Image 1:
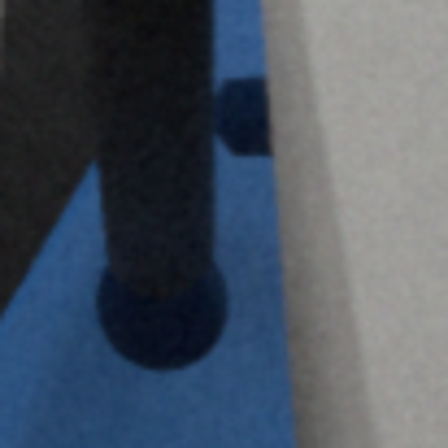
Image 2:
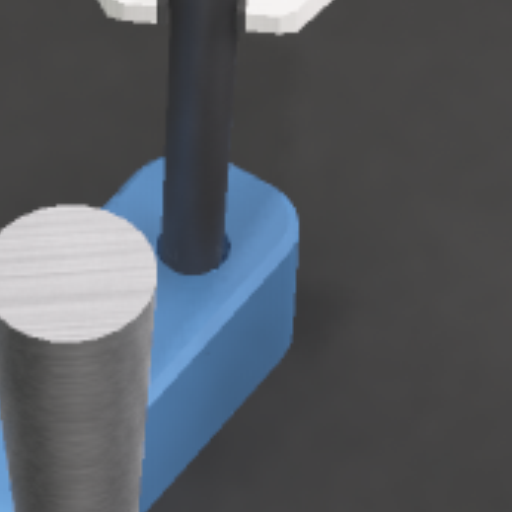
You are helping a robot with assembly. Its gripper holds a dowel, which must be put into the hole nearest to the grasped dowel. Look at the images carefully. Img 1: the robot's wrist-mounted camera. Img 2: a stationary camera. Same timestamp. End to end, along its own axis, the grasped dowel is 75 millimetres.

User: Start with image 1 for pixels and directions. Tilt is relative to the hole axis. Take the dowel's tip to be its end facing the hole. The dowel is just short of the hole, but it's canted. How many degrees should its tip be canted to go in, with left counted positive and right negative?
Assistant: +2°
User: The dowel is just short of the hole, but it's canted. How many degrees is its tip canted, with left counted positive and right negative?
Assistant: -2°
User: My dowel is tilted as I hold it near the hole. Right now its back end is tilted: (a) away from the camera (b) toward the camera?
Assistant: a
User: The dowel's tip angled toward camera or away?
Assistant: toward
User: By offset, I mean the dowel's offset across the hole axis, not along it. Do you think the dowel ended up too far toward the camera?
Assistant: No
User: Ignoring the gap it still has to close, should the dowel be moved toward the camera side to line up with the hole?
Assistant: Yes
